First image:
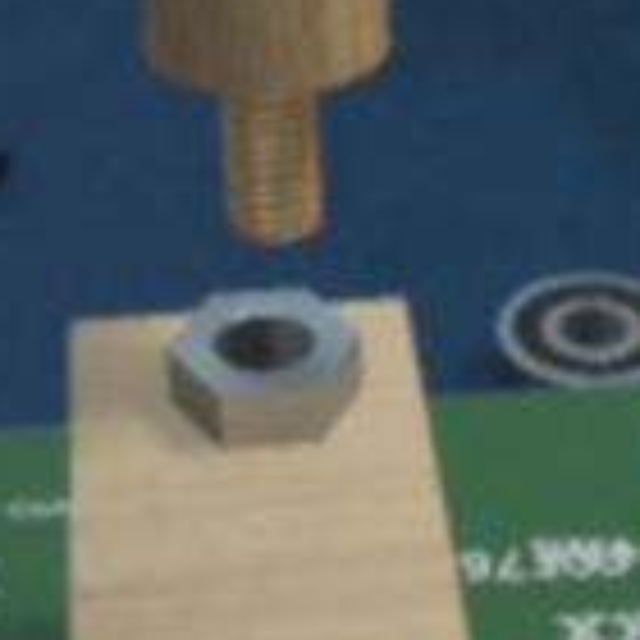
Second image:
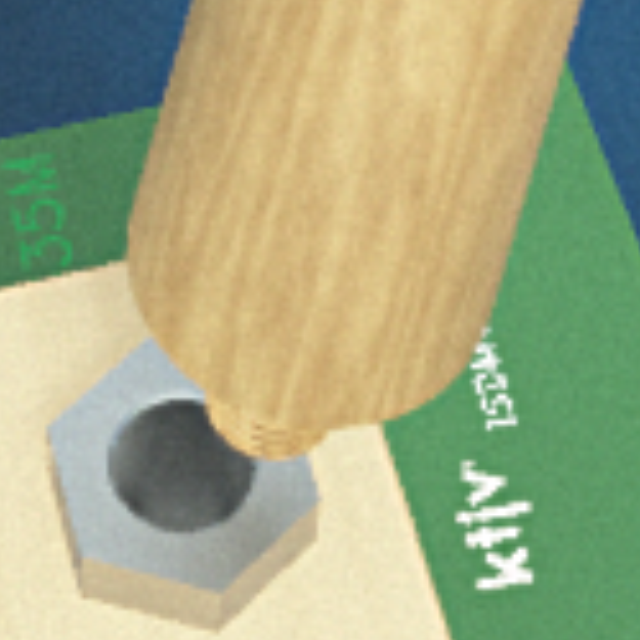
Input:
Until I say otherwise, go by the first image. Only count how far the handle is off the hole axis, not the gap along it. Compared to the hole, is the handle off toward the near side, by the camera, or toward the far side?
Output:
Toward the far side, 5.7 mm.
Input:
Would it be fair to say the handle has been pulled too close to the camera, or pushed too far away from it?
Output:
pushed
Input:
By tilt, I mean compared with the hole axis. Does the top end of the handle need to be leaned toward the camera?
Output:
Yes
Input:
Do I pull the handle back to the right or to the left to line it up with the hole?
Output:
left
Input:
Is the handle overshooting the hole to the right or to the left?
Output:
right
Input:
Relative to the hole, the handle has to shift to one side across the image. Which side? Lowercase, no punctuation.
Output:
left
